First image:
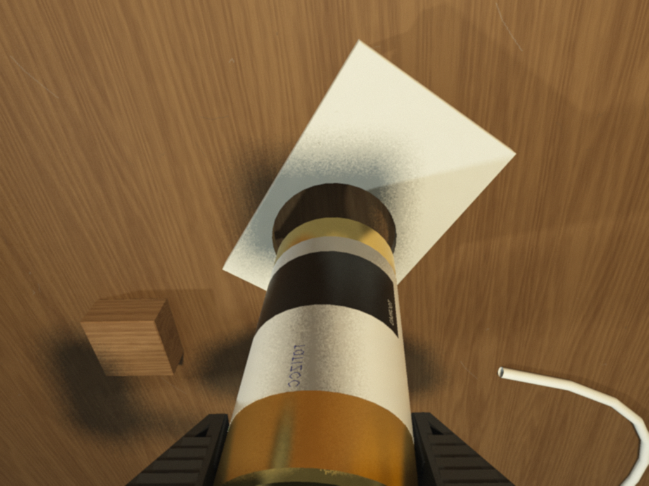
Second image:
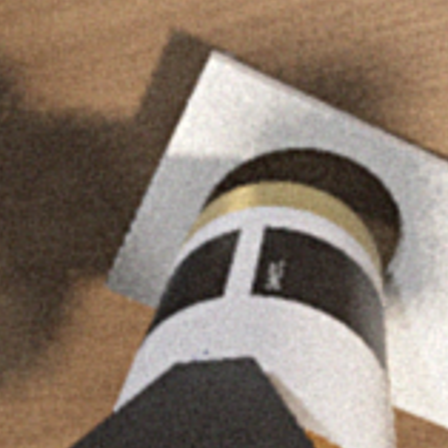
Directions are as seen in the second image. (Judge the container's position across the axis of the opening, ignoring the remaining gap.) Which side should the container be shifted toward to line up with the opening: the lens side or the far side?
the lens side
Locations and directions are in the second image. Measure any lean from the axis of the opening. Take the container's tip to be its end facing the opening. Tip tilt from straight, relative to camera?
2° away from the camera.
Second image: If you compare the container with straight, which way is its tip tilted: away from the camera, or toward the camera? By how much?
Away from the camera, 2 degrees
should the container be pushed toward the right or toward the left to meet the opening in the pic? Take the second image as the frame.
toward the right
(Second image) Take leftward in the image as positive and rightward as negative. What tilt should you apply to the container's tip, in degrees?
4°
